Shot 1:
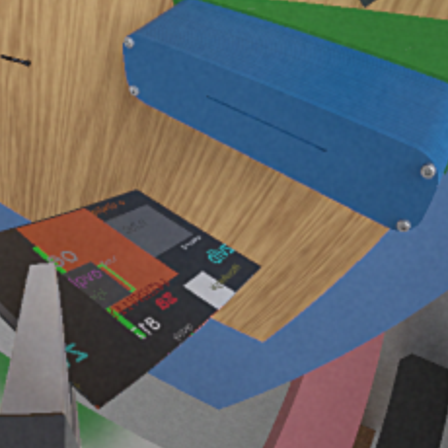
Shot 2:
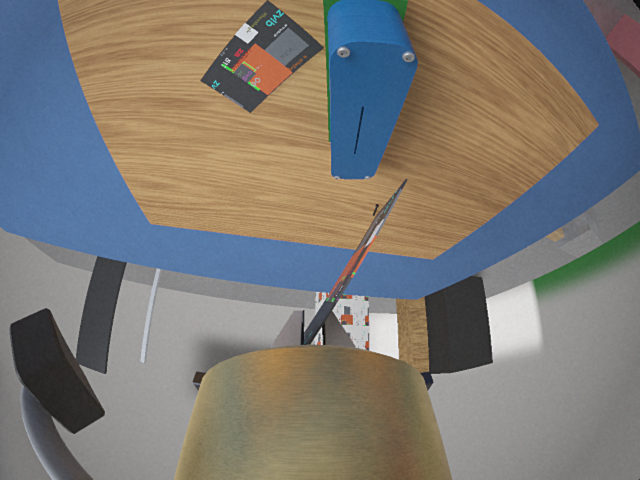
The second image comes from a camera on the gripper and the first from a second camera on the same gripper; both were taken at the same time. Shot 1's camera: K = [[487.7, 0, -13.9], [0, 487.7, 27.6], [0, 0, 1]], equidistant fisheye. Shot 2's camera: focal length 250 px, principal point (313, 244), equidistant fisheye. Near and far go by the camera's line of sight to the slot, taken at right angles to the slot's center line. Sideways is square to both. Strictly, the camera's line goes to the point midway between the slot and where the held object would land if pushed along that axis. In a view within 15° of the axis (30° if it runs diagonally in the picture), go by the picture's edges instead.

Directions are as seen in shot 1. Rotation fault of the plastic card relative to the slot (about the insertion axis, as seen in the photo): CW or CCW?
CW
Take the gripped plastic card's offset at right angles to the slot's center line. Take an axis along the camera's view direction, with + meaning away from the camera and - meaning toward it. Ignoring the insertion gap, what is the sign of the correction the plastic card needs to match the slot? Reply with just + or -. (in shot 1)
-
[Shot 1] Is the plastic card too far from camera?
Yes
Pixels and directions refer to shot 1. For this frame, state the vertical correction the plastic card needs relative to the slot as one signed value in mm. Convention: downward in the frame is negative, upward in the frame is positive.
+9.5 mm
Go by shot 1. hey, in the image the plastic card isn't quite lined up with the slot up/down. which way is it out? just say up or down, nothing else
down
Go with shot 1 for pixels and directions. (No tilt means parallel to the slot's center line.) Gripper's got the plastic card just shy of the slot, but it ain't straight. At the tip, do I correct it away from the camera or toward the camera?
Toward
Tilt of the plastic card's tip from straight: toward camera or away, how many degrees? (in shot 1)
Away, 31°
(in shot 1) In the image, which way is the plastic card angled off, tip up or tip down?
Tip down
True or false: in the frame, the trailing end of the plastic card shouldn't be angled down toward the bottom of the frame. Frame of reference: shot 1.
False
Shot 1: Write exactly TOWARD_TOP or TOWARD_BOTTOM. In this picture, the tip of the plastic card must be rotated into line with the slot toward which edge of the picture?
TOWARD_TOP
